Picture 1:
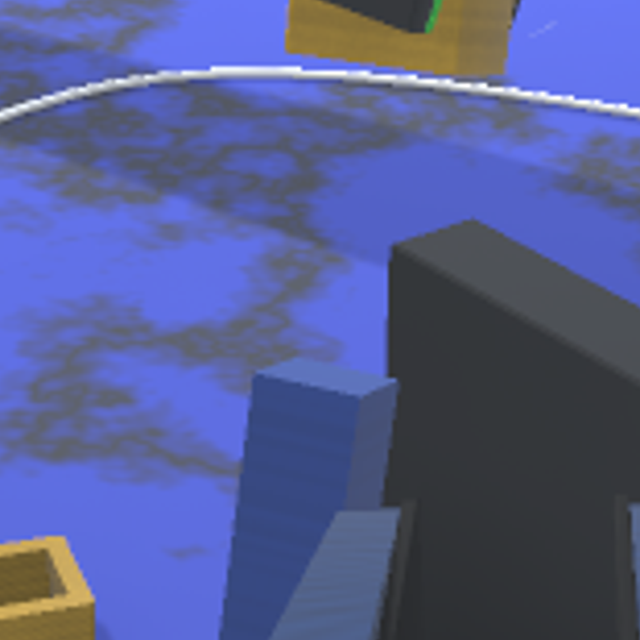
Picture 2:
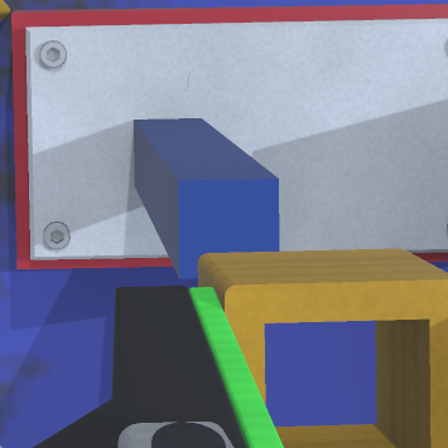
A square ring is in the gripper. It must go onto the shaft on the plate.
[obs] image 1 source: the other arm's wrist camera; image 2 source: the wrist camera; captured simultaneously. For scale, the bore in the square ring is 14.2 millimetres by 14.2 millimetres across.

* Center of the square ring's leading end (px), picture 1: (397, 64)
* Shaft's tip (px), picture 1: (327, 376)
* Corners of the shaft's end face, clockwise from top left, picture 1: (253, 372), (296, 356), (399, 379), (360, 396)
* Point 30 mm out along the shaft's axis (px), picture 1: (361, 131)
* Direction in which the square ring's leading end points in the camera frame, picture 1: [-0.12, 0.97, 0.22]
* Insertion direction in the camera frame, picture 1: [-0.17, 0.95, 0.25]
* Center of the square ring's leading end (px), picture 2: (304, 355)
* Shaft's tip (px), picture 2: (229, 228)
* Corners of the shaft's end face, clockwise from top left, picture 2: (178, 180), (279, 178), (279, 276), (179, 278)
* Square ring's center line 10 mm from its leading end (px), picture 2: (337, 391)
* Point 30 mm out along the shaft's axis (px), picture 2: (283, 296)
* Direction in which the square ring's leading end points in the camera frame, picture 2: [-0.02, -0.03, 1.00]
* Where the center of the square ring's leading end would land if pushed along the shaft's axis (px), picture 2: (229, 251)
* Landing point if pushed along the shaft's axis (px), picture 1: (352, 381)
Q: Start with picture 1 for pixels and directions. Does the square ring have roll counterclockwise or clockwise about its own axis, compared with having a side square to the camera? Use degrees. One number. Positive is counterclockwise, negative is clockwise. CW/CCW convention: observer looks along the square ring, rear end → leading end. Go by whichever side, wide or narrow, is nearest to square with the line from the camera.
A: -19
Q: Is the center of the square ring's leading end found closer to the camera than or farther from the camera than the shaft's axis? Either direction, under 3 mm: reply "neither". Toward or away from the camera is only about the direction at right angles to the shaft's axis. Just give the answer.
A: neither
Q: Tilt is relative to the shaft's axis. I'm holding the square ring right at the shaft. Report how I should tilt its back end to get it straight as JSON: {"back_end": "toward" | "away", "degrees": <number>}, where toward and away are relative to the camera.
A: {"back_end": "toward", "degrees": 2}
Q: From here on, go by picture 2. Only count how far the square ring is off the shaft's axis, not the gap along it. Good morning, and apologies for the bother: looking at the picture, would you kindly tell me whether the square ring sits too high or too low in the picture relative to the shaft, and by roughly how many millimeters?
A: Too low, by 3.2 mm
